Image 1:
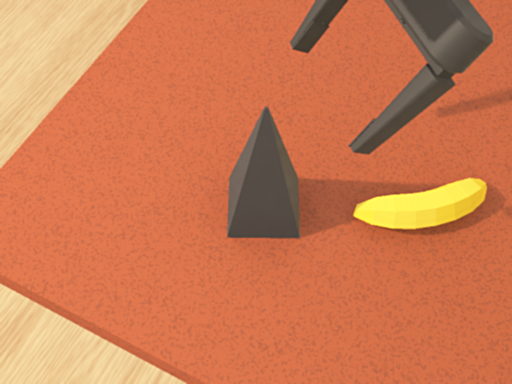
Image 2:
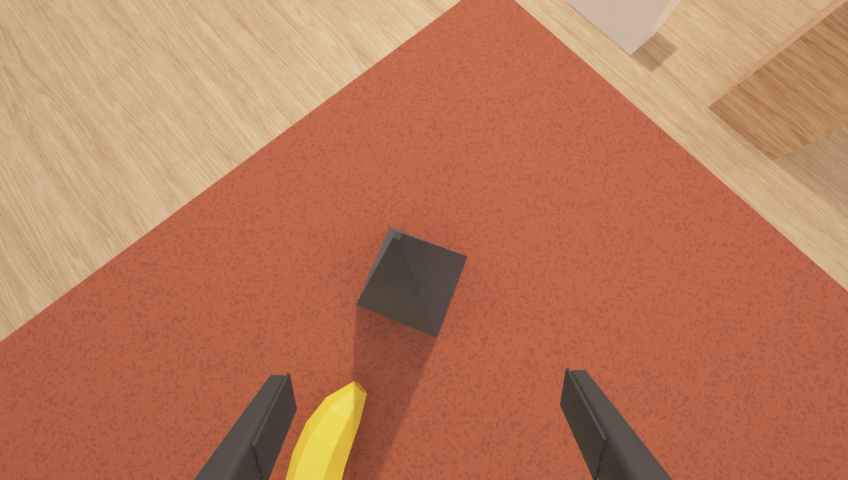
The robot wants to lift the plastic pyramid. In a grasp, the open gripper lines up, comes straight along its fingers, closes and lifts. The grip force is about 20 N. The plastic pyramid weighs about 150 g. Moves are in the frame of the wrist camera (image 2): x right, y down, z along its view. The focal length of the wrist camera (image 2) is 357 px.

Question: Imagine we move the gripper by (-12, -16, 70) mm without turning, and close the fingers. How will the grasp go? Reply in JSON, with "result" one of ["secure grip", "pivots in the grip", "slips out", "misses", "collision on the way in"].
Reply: {"result": "slips out"}

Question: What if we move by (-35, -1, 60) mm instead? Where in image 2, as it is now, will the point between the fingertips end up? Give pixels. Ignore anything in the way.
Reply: (360, 339)

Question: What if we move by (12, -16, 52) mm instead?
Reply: (450, 315)

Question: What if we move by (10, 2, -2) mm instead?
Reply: (454, 396)

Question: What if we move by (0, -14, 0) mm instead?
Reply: (427, 351)
